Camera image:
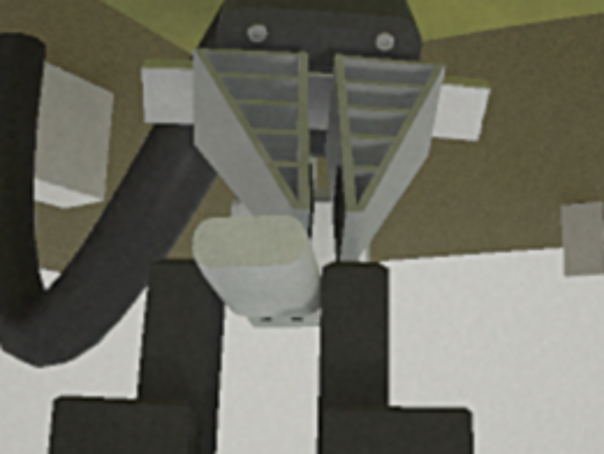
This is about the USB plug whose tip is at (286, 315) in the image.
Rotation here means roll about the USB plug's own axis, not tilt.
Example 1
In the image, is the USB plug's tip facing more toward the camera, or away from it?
Away
